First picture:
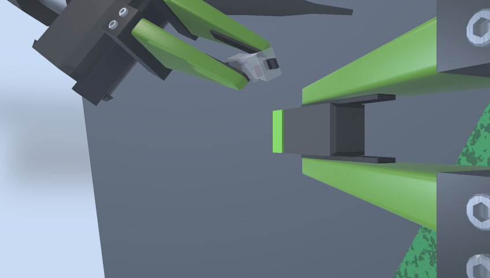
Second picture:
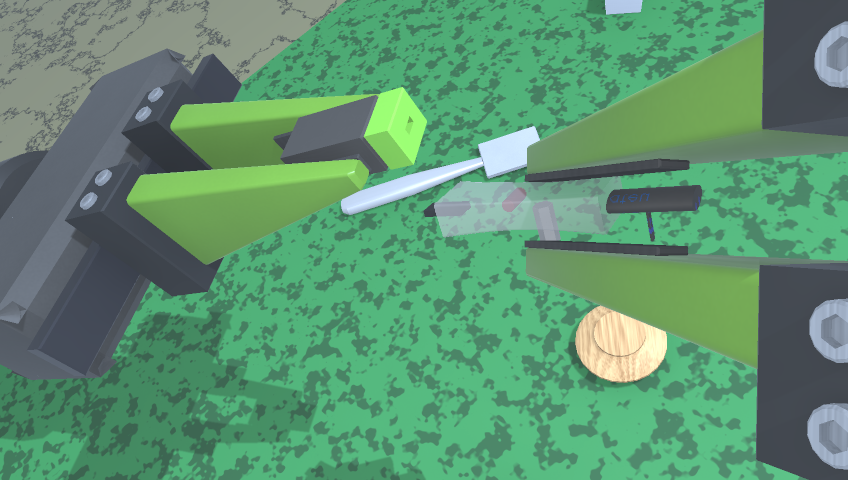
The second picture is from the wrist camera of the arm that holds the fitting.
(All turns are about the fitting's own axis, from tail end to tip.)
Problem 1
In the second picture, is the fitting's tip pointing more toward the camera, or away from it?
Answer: Away

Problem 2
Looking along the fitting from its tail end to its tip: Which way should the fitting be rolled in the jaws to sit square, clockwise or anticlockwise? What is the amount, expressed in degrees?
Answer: Clockwise, 27°

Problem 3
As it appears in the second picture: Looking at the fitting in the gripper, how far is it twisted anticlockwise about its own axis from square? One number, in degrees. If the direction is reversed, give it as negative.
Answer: 27

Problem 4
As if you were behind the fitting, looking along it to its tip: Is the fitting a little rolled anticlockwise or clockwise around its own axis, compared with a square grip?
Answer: Anticlockwise
